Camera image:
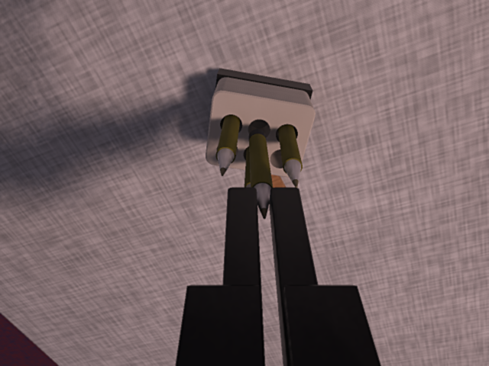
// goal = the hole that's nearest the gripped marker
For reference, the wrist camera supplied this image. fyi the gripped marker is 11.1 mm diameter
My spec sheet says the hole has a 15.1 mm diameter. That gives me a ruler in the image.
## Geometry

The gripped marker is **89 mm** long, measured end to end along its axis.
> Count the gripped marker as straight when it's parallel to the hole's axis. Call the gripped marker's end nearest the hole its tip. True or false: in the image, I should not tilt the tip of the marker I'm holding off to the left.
True

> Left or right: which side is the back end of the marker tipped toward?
Right

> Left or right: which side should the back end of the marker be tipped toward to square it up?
Left

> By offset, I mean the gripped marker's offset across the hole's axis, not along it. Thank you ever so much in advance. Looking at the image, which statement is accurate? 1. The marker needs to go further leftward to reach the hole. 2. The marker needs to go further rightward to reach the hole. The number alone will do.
2

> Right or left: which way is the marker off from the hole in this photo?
It's off to the left.
